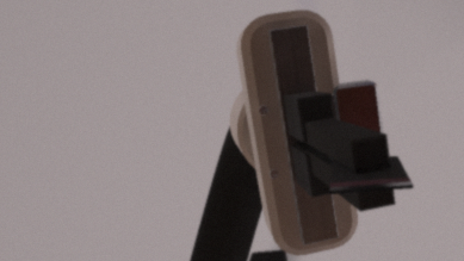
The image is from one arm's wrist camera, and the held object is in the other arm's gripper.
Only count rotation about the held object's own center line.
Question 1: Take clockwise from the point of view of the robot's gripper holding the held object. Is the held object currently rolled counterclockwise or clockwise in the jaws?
Counterclockwise
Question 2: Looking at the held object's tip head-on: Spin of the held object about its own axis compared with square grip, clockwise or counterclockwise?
Clockwise
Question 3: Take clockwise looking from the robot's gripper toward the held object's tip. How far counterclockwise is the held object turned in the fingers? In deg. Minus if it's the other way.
4
